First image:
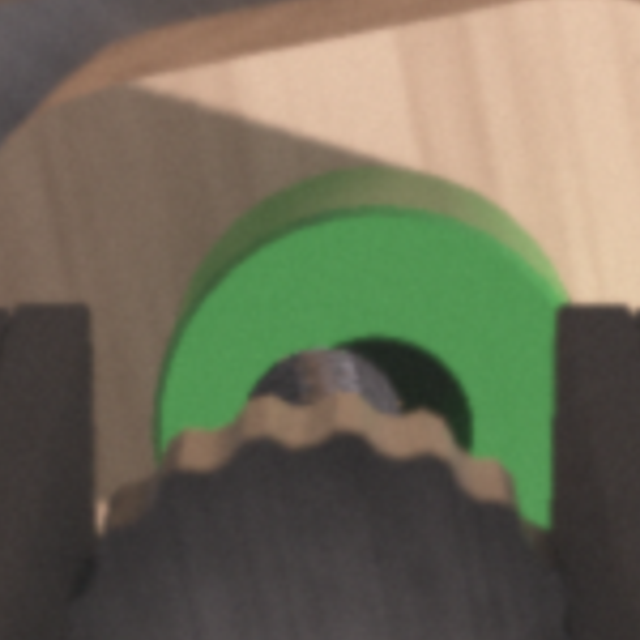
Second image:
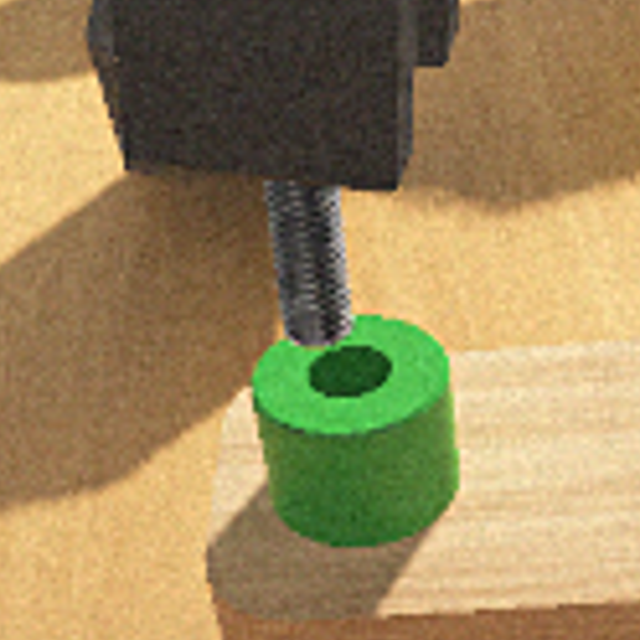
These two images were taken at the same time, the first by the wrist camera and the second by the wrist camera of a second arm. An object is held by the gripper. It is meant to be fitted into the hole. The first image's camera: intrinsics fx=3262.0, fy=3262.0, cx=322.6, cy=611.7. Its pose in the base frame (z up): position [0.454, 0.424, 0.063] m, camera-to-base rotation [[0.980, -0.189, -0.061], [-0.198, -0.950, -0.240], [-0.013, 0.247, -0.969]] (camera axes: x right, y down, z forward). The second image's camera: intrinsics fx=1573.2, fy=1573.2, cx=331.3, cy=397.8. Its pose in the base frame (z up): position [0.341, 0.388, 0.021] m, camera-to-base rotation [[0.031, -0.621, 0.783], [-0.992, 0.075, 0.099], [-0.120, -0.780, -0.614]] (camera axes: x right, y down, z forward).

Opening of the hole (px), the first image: [376, 431]
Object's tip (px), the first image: [321, 423]
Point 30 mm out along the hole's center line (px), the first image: [379, 627]
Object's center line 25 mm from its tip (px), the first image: [320, 608]
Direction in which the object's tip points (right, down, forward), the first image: [0.00, -0.27, 0.96]
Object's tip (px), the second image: [318, 329]
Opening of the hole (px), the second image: [349, 371]
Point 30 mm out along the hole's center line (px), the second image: [303, 54]
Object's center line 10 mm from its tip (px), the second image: [306, 227]
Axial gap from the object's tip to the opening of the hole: 5.9 mm
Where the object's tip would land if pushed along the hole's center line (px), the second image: [327, 385]
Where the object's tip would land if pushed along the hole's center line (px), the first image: [323, 394]
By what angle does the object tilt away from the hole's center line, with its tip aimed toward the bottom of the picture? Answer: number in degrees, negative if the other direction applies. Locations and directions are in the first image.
-2
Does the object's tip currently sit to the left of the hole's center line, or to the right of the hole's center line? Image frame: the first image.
Left
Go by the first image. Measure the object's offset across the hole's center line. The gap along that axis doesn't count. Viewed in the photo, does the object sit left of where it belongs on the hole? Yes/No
Yes
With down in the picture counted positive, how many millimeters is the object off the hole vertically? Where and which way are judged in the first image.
-1.5 mm
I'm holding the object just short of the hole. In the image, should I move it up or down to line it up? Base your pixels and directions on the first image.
down
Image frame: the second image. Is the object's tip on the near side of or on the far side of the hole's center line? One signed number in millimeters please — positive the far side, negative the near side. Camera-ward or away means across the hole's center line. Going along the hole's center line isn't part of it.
-1.5
